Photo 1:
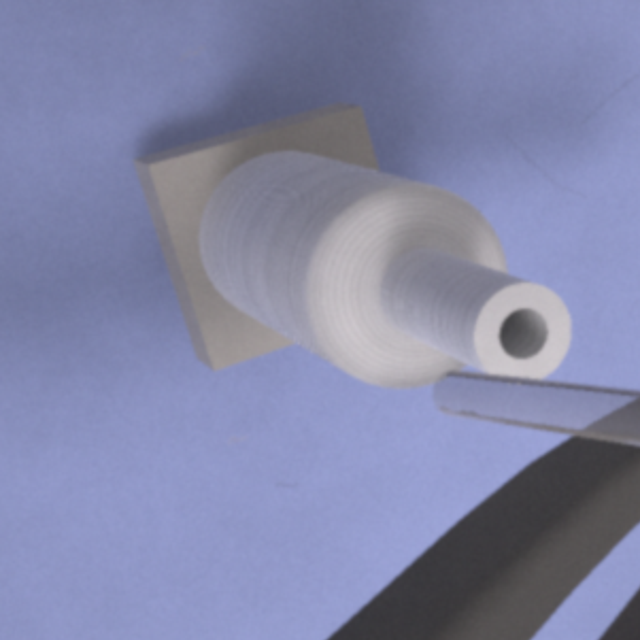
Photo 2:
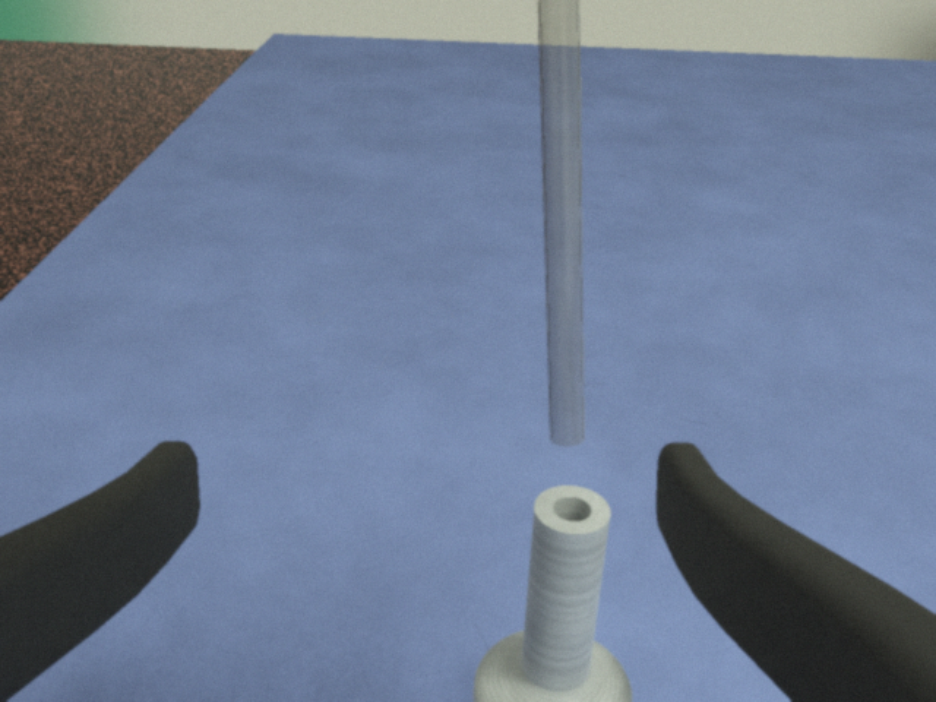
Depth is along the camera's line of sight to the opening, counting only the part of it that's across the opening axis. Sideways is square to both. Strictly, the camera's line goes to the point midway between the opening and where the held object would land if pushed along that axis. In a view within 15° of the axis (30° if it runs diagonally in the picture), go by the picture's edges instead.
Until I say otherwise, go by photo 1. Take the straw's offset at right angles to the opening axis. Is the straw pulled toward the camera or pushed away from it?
pulled
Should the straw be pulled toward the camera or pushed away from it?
pushed
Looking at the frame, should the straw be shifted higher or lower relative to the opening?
Higher
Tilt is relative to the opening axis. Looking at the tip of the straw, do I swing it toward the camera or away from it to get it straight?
Away
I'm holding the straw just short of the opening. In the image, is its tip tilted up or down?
Down
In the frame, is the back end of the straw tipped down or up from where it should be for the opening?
up
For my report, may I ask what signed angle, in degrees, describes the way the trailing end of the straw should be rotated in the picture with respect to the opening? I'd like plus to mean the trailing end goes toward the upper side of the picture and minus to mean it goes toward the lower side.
-9°
